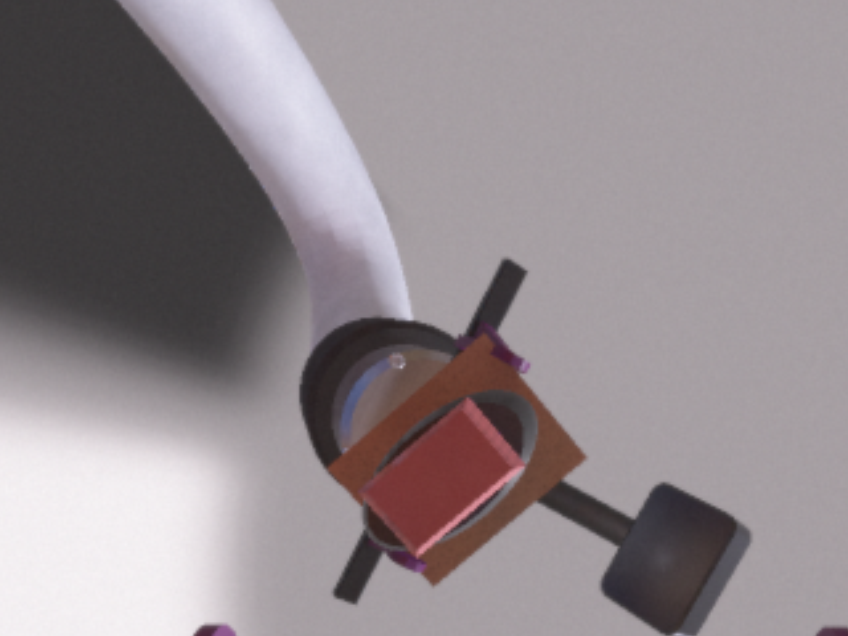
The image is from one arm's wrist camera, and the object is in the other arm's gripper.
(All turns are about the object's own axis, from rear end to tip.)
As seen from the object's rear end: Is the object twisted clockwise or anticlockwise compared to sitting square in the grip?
anticlockwise
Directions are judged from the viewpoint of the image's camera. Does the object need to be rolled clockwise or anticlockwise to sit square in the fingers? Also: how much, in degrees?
anticlockwise, 22°
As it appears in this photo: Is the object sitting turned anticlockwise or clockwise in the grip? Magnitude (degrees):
clockwise, 22°
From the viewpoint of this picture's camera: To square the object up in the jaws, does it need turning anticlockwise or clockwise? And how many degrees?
anticlockwise, 22°
